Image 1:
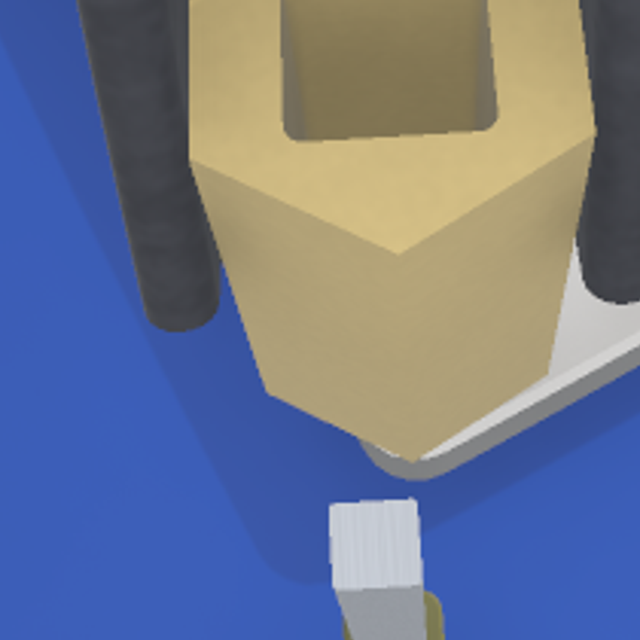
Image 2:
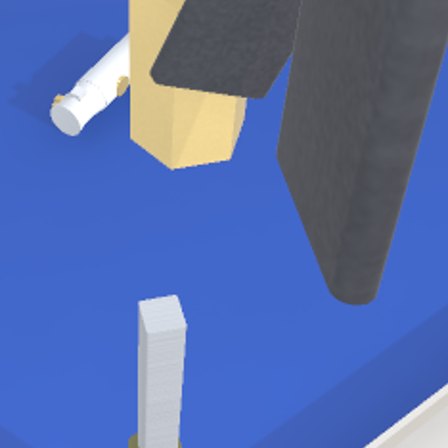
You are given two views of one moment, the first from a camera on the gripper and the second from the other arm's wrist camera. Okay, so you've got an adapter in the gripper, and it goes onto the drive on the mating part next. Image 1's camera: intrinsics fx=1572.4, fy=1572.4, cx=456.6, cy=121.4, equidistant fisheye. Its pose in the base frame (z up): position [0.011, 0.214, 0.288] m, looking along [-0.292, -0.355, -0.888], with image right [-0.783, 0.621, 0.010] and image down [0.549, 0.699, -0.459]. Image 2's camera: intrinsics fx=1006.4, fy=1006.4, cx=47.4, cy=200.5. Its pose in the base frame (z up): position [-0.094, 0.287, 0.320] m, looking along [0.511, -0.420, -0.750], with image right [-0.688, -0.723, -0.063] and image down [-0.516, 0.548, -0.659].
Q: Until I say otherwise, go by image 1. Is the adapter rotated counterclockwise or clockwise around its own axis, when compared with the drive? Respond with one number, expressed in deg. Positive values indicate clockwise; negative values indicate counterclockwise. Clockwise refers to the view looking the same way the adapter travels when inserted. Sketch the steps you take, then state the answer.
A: Across its lower end, its midline runs from (264,318) to (539,301)
Matched to the drive, that would run from (264,318) to (539,300)
So it's rolled about 0°
Answer: 0
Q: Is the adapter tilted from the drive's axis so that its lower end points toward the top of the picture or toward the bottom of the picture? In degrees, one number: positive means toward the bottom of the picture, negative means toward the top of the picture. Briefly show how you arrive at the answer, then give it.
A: Lower end at (402,310)
30 mm back along its center line: (389,100)
If it were straight, that would be at (389,100)
The difference has a component of 0.0 px toward the bottom of the picture
At about 17.57 px/mm, that's 0.0 / 17.57 = 0.0 mm
Its rear end leans asin(0.0 / 30) = 0° that way
Answer: 0
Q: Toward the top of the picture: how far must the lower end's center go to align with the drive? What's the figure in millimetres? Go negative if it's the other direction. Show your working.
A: Lower end at (402,310), drive at (375,544)
Gap along the axis ≈ 64.8 mm
Pushed straight on, it lands at (416,522)
Its miss has a component of 22.2 px toward the top of the picture
Scale that way ≈ 9.12 px/mm
Offset = 22.2 / 9.12 = 2.4 mm
Answer: -2.4
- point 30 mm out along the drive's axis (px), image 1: (361,474)
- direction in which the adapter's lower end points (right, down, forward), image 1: [-0.01, 0.46, 0.89]
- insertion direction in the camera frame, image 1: [-0.01, 0.46, 0.89]
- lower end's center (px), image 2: (187,129)
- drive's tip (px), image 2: (162,314)
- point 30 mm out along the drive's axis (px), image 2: (165,233)
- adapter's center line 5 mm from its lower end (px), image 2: (188,109)
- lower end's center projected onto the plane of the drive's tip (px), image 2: (175,328)
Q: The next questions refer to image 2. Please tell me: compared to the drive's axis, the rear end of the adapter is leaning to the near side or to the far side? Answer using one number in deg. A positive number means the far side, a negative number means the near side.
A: 0
